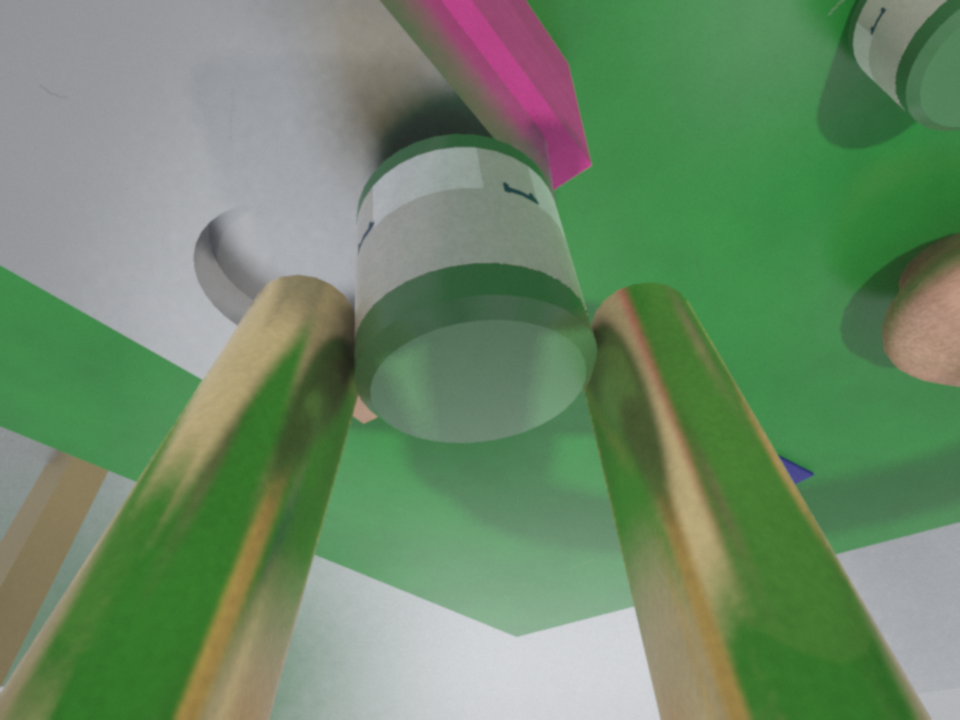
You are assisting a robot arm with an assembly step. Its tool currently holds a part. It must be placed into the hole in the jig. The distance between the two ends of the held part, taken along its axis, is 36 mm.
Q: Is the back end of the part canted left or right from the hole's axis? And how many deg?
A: right, 8°

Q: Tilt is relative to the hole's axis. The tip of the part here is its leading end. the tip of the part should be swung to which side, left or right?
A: right

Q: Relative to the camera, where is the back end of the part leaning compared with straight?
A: Away from the camera

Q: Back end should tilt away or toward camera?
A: toward

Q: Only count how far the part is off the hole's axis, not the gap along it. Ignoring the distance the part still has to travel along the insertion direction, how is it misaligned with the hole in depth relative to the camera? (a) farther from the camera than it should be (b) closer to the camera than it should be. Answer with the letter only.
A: b

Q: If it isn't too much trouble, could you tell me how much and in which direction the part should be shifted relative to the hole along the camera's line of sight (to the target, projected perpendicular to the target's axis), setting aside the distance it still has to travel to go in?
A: 27.8 mm away from the camera
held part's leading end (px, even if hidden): [455, 213]
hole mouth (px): [294, 284]
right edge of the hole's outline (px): [387, 305]
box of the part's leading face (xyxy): [369, 139, 538, 273]
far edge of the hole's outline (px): [287, 346]
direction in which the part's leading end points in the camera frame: [-0.12, -0.79, 0.60]
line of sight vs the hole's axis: 44°
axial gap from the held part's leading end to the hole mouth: 3.8 mm
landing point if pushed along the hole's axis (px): [456, 201]
